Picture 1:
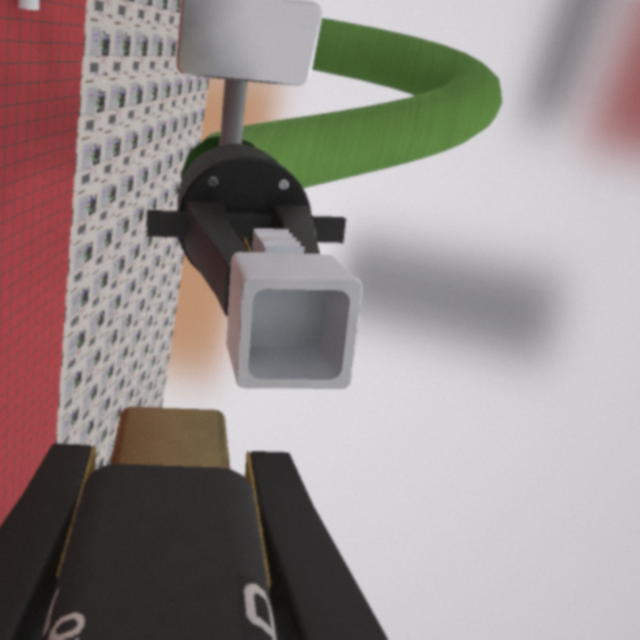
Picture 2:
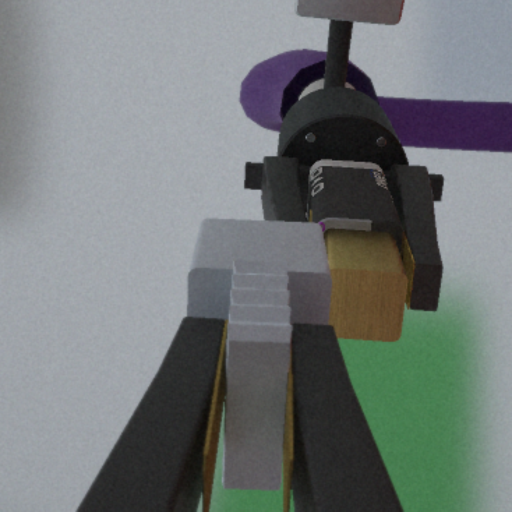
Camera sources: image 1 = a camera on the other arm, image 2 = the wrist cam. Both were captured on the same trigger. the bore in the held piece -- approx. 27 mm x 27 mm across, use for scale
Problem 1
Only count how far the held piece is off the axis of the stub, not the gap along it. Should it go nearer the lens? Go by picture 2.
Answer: No
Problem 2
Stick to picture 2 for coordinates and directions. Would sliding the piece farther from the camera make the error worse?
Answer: No
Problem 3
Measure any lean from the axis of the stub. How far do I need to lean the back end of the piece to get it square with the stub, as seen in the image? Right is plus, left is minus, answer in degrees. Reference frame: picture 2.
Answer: -3°
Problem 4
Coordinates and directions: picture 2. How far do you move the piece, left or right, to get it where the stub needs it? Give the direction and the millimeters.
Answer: 31.1 mm right
